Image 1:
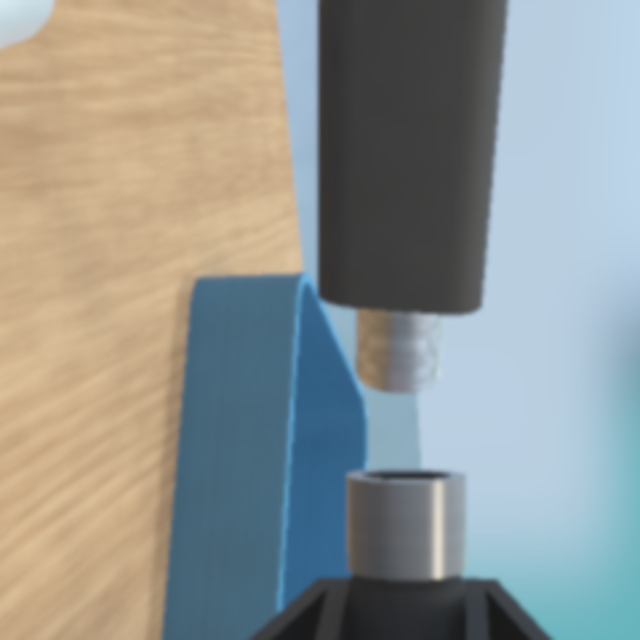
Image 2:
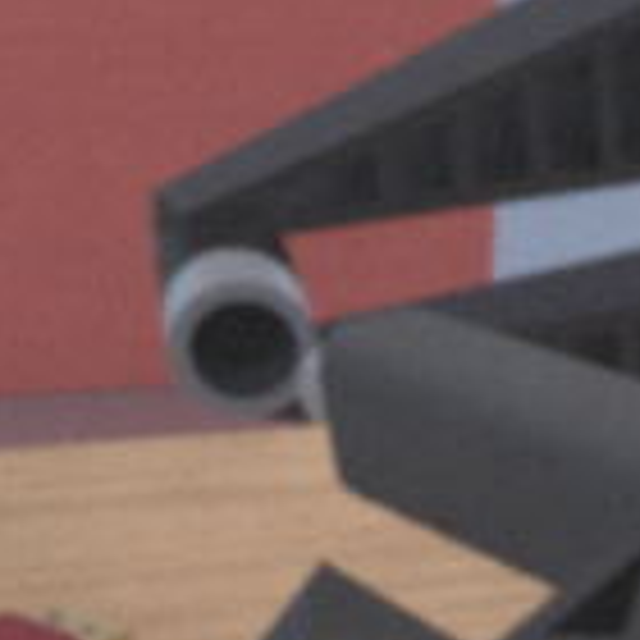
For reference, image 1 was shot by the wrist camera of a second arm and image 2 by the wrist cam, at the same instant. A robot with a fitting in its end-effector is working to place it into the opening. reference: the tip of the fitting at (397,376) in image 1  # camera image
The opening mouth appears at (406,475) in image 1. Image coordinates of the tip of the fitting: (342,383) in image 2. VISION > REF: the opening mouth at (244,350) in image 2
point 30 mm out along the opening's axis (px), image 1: (406,102)
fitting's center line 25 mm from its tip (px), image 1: (412,35)
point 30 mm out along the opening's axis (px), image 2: (278,497)
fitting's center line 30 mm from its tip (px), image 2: (572,476)
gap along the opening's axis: 8.6 mm
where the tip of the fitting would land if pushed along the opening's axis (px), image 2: (329,347)
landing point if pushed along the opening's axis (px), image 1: (397,483)
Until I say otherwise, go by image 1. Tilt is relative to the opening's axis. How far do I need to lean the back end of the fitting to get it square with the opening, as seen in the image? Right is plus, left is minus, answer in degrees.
-3°
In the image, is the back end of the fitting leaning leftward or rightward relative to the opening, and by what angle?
Rightward, 3°
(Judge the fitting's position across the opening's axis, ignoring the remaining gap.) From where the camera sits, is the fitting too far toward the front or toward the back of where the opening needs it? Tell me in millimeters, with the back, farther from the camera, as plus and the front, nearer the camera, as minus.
-6.0 mm
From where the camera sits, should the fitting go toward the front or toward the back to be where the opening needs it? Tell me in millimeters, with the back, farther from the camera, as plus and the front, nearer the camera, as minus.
+6.0 mm
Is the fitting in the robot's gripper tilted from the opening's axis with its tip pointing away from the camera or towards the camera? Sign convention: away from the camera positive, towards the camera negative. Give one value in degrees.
22
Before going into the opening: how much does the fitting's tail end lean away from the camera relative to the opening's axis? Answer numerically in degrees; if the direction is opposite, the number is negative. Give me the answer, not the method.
-22
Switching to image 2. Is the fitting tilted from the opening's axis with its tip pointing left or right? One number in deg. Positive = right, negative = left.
-22
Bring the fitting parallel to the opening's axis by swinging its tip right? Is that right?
yes
